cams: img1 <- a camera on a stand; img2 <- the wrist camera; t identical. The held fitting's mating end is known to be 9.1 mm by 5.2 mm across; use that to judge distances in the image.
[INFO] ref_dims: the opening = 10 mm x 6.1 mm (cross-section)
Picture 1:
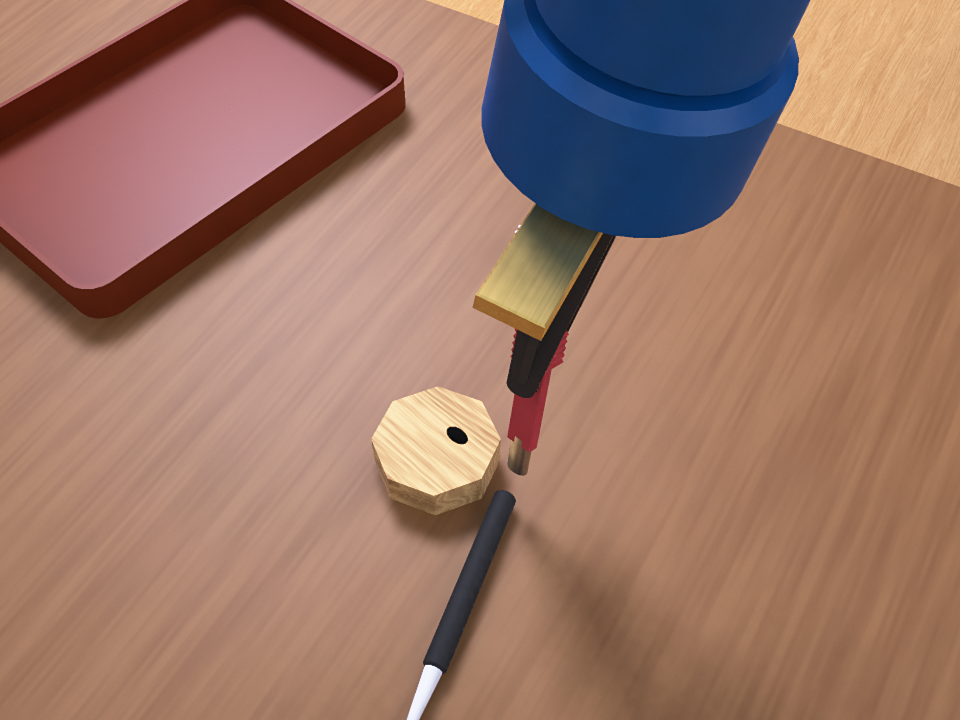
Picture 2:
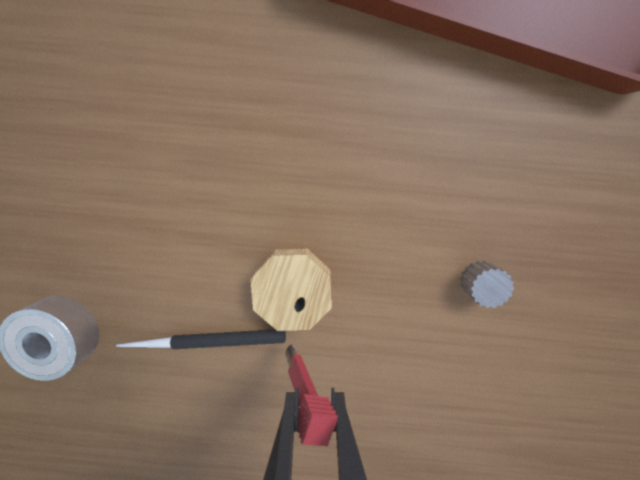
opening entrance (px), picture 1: (457, 435)
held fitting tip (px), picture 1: (517, 468)
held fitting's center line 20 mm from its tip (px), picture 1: (524, 428)
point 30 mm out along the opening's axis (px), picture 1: (455, 389)
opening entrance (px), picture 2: (299, 304)
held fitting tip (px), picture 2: (289, 351)
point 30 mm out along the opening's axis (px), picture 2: (295, 329)
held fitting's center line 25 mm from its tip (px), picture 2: (299, 375)
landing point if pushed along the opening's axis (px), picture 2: (290, 347)
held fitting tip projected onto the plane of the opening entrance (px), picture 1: (516, 474)

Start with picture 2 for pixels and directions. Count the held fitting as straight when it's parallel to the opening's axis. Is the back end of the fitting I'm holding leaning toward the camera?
Yes.

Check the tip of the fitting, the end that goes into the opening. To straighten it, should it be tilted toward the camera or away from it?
Toward the camera

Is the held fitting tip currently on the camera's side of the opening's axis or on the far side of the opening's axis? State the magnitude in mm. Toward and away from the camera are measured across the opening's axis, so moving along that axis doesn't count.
28.4 mm to the far side

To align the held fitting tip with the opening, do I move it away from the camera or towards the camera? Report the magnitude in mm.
28.4 mm towards

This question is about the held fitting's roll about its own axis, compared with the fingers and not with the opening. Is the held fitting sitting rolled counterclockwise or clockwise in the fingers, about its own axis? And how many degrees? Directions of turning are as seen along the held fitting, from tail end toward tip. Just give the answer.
19° clockwise

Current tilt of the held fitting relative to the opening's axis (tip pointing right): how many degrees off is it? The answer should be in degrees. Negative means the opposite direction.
-17

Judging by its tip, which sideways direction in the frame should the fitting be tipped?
Right

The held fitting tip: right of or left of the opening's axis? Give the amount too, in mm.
0.4 mm left

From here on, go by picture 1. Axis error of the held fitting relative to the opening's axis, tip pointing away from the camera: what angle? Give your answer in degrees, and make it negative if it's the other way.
-16

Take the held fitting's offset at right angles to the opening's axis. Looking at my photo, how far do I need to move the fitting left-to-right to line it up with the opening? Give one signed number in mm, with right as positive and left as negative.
-22.6 mm

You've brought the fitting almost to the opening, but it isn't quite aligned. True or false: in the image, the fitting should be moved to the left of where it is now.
True
